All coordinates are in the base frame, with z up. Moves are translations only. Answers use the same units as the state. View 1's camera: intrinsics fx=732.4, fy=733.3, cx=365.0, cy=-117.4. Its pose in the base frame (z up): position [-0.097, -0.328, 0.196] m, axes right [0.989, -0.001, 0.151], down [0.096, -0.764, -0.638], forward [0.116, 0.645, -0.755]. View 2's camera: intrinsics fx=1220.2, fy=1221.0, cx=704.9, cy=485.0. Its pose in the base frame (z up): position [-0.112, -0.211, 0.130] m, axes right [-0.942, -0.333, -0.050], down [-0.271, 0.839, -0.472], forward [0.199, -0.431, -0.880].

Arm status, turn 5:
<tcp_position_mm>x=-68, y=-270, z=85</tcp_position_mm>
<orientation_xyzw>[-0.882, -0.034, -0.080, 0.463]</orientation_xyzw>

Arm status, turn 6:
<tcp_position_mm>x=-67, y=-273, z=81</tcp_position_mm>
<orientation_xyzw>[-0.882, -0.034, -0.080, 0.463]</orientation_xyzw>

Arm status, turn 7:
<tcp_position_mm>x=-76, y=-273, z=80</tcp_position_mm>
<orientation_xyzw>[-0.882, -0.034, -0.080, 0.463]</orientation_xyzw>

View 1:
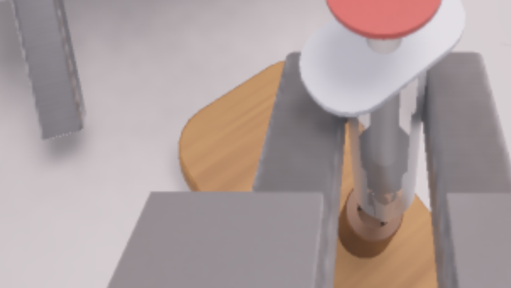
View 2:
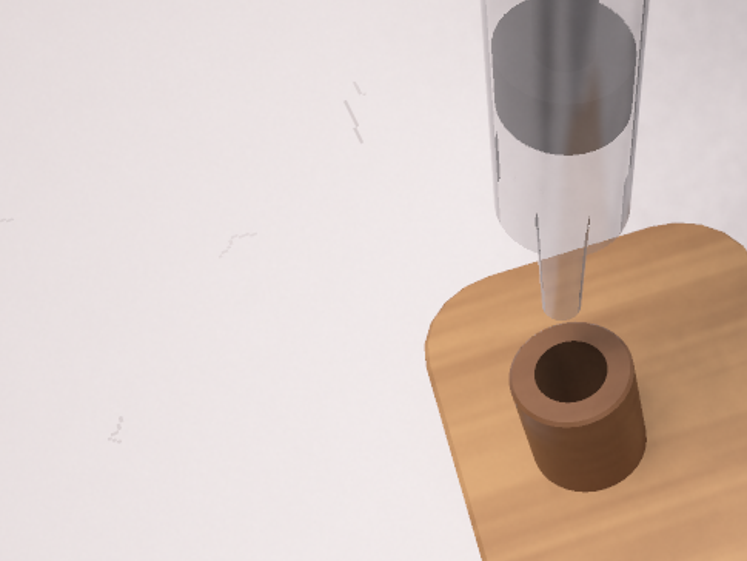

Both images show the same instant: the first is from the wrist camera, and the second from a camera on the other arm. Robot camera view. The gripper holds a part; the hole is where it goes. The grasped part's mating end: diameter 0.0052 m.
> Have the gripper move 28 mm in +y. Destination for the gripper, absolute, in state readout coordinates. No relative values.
x=-76, y=-245, z=80
